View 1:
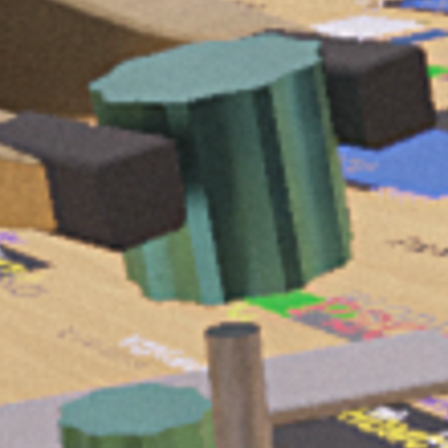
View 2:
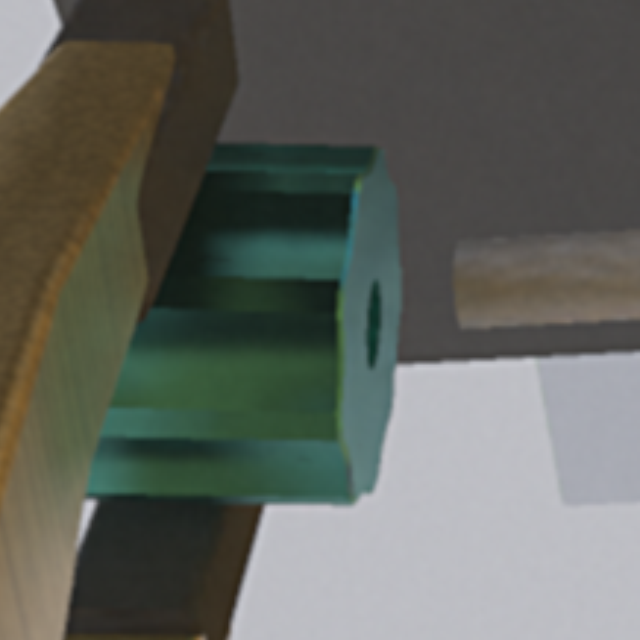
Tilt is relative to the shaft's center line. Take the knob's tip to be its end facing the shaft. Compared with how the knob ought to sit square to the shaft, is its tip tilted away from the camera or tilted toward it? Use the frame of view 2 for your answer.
Away from the camera
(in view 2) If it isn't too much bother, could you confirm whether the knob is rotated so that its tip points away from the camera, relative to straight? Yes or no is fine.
Yes
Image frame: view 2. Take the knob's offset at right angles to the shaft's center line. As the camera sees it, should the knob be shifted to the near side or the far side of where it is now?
the near side
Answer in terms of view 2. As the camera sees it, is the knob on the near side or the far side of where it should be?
the far side
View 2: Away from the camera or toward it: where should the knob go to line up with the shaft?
Toward it
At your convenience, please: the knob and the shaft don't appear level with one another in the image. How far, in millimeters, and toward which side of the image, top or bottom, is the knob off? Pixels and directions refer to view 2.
Toward the bottom, 3 mm
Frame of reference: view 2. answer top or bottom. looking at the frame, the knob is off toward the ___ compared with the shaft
bottom
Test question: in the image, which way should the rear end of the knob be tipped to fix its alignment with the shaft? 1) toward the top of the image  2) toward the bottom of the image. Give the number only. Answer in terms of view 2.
2
